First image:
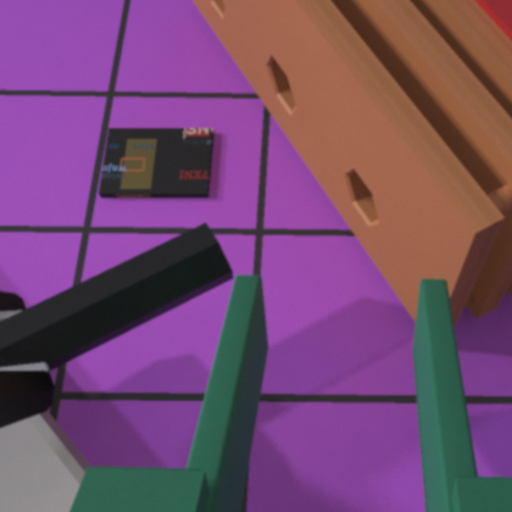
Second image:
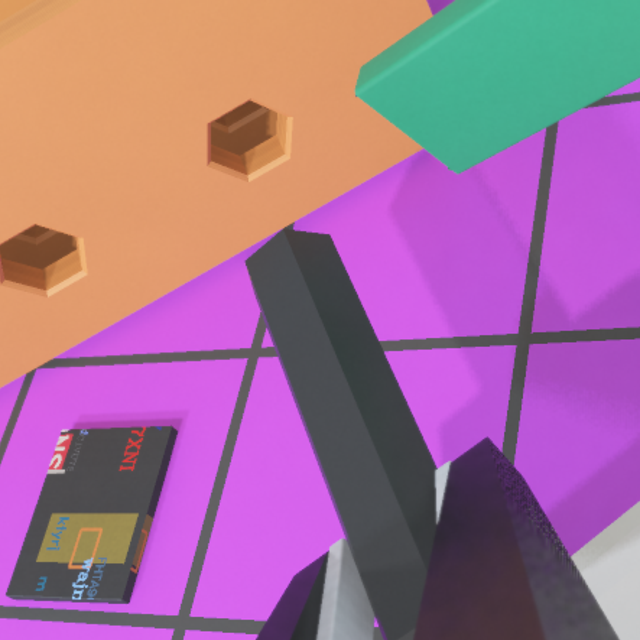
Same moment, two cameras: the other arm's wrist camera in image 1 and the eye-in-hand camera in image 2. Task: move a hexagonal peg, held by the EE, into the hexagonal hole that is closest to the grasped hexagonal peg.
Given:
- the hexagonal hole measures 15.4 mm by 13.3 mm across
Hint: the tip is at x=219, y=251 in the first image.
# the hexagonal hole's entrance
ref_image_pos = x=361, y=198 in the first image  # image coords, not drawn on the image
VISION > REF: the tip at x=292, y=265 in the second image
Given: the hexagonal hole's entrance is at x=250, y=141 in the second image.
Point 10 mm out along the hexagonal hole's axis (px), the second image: x=265, y=176
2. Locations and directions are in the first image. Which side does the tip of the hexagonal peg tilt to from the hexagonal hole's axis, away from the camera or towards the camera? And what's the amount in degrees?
0°
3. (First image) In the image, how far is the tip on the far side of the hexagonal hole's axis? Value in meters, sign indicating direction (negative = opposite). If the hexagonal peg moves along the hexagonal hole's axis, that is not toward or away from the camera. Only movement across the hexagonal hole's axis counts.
-0.006
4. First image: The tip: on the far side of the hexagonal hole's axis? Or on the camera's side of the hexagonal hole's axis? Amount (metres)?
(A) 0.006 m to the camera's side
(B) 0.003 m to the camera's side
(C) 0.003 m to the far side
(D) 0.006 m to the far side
A
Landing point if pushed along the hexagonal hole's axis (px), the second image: x=228, y=113
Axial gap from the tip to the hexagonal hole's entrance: 0.039 m
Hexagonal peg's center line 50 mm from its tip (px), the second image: x=407, y=544
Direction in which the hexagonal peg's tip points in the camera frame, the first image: [0.86, -0.47, 0.20]
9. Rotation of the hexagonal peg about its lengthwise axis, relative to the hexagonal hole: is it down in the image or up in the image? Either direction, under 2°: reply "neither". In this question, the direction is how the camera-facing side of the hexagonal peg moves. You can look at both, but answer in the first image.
Up
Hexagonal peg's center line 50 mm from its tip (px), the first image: x=13, y=352
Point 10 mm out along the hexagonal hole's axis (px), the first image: x=327, y=215
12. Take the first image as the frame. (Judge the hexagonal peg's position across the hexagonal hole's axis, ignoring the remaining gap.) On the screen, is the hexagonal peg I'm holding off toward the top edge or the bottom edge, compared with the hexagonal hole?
top
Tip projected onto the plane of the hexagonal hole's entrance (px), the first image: x=362, y=180
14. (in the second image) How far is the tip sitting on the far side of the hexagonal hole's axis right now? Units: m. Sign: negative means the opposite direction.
-0.007
